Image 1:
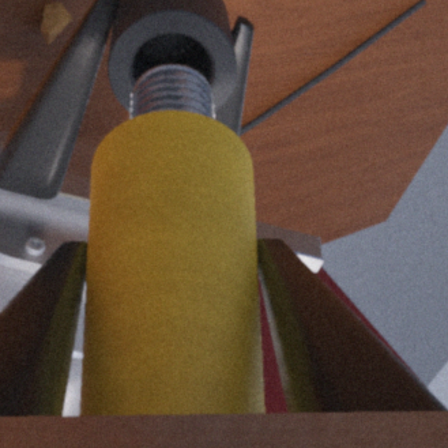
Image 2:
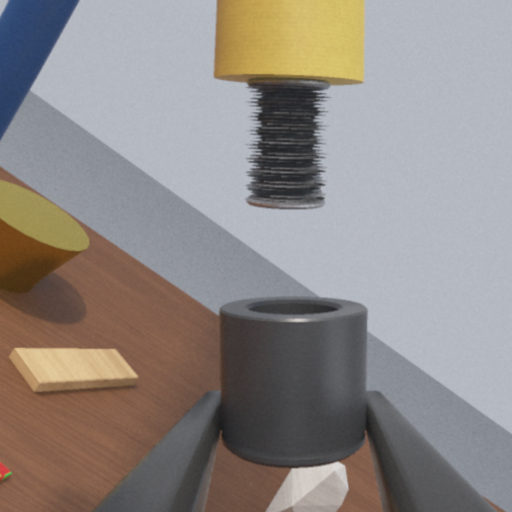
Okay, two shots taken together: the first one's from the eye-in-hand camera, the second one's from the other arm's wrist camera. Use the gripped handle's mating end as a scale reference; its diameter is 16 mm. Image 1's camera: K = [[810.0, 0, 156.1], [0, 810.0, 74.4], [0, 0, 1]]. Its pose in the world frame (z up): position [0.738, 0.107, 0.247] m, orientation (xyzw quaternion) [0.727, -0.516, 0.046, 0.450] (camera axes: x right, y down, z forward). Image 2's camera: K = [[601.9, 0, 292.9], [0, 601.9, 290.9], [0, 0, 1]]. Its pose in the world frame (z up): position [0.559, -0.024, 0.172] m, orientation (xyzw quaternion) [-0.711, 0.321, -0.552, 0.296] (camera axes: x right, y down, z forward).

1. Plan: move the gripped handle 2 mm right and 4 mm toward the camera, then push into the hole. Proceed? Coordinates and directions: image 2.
Not yet. Tilt the gripped handle's rear end 8.0 deg away from the camera, pivoting on its tip. Then make that move, and push it straight in.
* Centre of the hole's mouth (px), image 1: (172, 71)
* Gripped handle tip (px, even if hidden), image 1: (172, 95)
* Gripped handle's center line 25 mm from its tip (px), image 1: (172, 183)
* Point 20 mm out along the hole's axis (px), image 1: (173, 116)
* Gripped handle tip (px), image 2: (285, 204)
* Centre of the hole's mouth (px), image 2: (293, 306)
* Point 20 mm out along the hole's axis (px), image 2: (293, 200)
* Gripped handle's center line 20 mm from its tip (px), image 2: (288, 95)
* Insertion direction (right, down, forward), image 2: [0.00, 0.99, 0.13]
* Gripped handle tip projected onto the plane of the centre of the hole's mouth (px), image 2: (285, 303)
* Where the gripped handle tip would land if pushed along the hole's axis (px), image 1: (170, 53)
